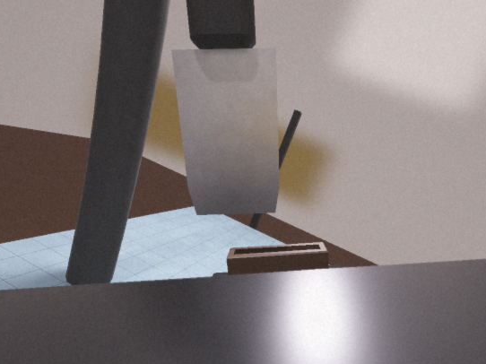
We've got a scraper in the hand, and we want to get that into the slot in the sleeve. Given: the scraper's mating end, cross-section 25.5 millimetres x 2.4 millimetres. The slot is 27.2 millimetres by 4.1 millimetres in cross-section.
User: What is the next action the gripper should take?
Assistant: Move the scraper 0.011 m right and 0.002 m away from the camera. Then slide it straight in.
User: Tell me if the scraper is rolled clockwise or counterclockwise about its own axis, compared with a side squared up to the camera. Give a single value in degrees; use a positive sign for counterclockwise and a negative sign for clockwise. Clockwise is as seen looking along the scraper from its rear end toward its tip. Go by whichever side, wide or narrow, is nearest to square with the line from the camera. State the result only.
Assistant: -9
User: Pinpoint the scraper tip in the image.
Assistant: (236, 213)
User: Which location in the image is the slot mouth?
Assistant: (277, 249)
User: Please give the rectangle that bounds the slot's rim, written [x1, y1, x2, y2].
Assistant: [233, 244, 320, 254]
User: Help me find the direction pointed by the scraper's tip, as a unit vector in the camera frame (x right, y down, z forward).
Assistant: [0.02, 0.96, 0.27]
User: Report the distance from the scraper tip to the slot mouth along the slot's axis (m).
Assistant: 0.013 m
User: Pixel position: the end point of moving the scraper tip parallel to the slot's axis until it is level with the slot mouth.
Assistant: (240, 255)
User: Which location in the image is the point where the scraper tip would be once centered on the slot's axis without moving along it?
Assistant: (274, 208)
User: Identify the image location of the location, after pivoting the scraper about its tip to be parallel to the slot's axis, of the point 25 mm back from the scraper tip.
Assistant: (227, 122)
